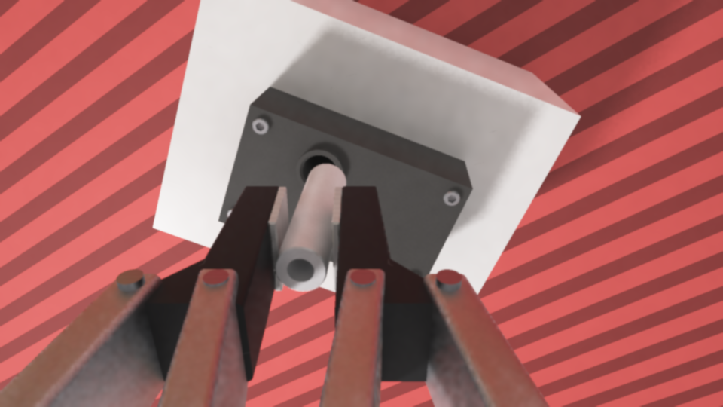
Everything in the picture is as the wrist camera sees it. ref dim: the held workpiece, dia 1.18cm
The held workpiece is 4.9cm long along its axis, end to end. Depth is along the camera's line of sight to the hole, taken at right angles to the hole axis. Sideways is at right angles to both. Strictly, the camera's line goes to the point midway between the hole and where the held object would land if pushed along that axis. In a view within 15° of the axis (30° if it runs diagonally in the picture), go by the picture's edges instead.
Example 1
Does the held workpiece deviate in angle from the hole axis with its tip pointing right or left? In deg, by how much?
left, 1°

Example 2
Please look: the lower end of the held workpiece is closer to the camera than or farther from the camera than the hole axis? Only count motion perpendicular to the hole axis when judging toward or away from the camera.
closer

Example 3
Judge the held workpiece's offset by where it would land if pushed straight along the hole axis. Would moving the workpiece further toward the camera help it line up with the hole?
No

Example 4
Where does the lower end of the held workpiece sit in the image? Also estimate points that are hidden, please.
(327, 181)

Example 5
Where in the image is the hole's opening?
(319, 172)

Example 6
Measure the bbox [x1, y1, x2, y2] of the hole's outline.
[302, 155, 336, 188]

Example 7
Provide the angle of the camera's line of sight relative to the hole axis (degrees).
23°

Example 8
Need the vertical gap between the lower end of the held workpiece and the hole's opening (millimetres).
18 mm

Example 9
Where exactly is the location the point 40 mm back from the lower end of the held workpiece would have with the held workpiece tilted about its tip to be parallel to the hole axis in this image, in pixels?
(303, 246)

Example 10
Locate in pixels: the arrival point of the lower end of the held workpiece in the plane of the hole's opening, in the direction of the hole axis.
(334, 160)

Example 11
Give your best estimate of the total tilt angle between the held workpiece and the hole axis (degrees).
1°
